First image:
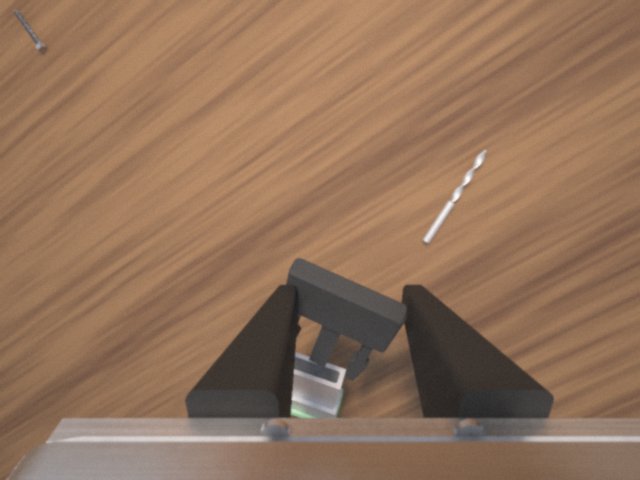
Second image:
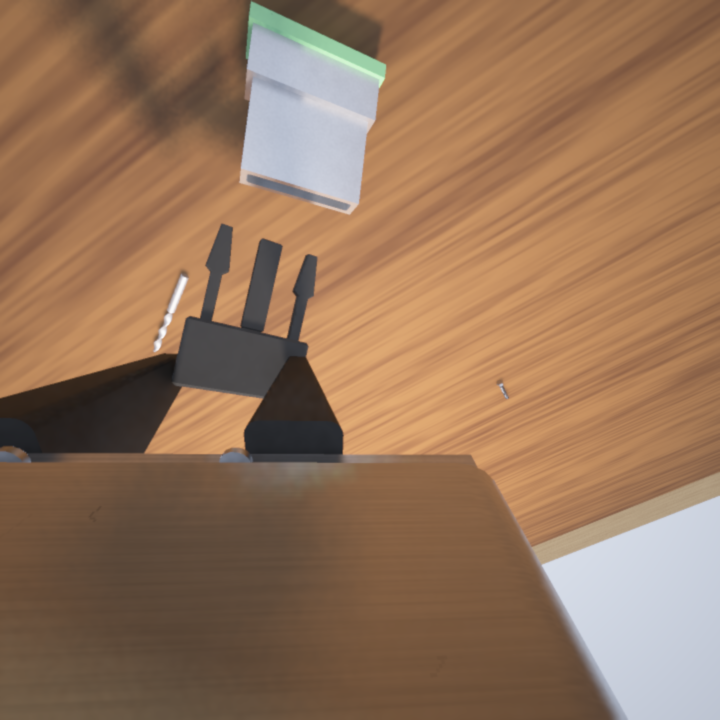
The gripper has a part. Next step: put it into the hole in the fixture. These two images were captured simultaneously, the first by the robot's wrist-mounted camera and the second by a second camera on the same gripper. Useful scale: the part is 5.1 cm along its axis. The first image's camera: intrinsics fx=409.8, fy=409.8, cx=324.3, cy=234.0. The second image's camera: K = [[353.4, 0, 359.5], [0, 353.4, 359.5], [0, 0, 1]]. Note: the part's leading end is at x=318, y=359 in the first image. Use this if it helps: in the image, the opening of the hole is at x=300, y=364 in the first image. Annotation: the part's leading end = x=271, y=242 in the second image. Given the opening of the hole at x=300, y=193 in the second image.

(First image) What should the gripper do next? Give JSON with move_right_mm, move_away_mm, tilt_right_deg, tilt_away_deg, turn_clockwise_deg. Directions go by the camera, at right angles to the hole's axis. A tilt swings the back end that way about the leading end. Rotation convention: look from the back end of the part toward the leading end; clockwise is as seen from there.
{"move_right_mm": -7.3, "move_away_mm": 4.3, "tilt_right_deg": -6, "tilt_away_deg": -5, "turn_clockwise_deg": -5}
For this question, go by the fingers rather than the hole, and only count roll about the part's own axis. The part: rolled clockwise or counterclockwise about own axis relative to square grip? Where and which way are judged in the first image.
clockwise
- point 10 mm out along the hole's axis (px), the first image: x=301, y=356
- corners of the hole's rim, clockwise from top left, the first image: x=264, y=346, x=340, y=372, x=337, y=384, x=260, y=357
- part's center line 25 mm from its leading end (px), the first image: x=331, y=328
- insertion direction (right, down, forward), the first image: [-0.09, 0.62, 0.78]
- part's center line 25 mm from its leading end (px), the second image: x=254, y=316
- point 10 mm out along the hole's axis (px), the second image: x=297, y=221
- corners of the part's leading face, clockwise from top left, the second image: x=221, y=222, x=318, y=256, x=314, y=259, x=220, y=226
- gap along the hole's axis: 20.4 mm
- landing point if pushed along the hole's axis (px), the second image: x=278, y=182
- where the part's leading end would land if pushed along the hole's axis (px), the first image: x=314, y=376
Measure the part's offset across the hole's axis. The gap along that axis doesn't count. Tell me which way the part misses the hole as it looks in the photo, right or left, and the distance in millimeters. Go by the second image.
Left, 7.5 millimeters
